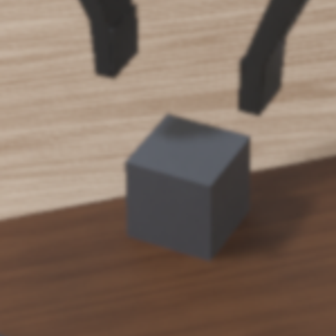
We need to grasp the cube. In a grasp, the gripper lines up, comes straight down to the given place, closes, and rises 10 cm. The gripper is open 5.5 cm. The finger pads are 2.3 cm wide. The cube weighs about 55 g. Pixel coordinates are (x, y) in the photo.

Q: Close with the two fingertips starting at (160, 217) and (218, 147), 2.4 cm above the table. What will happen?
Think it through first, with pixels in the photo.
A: Way in: clear.
The fingers overlap it by 1.6 cm from their tips.
Width at the pads: 3.9 cm
Once gripped, the pads press on it head-on.
Weight: about 55 g
Center of mass: (188, 186), 0.2 cm horizontally from the middle of where it's gripped
The pads can hold that.
Answer: It's held firmly, and lifts cleanly.
